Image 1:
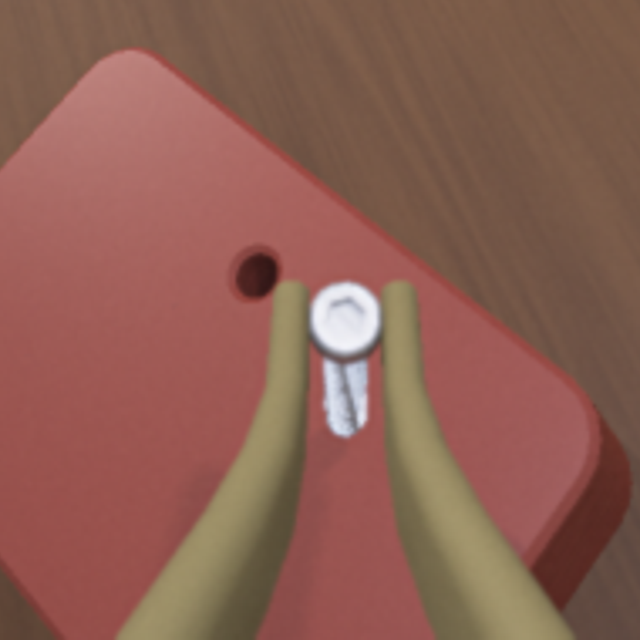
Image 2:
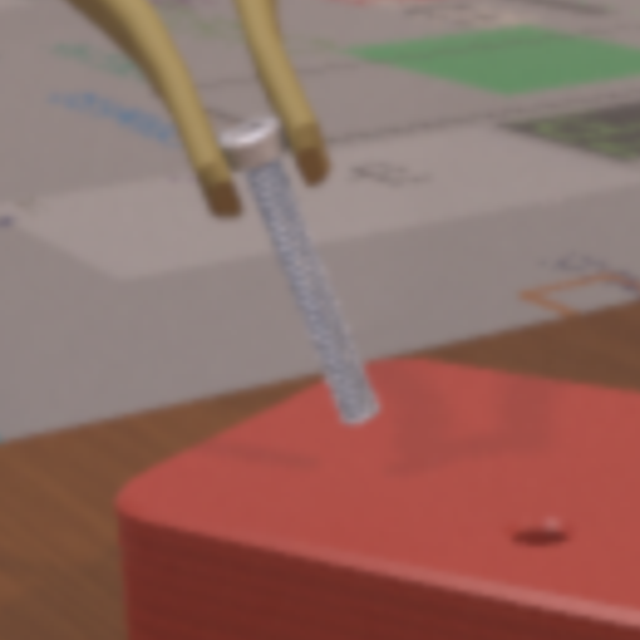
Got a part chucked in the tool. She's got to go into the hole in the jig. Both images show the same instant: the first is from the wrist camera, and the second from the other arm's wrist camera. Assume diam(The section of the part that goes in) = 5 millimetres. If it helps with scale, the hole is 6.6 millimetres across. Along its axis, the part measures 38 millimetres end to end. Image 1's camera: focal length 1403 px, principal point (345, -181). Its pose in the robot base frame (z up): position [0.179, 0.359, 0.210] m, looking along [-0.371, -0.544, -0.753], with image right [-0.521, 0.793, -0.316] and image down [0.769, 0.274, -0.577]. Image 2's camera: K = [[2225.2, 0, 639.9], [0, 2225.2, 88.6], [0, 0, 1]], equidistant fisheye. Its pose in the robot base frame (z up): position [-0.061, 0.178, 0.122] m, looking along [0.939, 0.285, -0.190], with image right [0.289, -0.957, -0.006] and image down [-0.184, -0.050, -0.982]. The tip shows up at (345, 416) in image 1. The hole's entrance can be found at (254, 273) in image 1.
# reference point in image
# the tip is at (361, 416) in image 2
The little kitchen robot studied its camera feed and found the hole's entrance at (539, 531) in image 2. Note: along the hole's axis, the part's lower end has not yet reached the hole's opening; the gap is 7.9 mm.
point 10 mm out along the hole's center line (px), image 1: (228, 249)
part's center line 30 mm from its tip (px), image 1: (345, 341)
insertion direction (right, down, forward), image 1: [0.32, 0.58, 0.75]
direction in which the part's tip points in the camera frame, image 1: [0.00, 0.61, 0.79]
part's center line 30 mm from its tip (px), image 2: (272, 192)
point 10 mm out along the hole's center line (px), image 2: (538, 449)
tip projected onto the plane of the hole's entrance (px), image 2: (364, 477)
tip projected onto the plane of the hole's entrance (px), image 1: (365, 432)

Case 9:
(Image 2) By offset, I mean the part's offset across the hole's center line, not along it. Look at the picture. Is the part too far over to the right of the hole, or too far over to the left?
left

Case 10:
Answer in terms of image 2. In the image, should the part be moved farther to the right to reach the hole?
Yes

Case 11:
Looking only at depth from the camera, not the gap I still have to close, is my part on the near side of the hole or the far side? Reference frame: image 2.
It's on the far side.

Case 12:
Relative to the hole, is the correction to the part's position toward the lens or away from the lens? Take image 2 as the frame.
Toward the lens

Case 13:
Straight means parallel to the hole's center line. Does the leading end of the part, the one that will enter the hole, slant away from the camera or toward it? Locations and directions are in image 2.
away

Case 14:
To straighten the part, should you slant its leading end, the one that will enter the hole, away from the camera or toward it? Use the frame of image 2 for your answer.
toward
